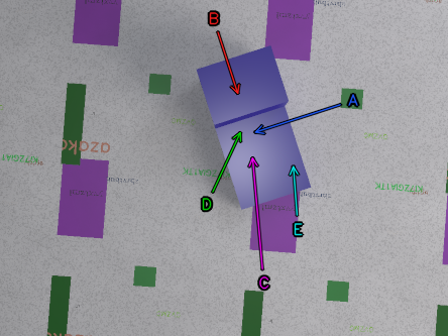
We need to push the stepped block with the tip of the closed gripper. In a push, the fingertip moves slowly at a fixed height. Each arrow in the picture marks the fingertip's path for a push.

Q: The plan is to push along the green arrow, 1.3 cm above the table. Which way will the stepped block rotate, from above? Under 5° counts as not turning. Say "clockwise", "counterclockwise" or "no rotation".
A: counterclockwise
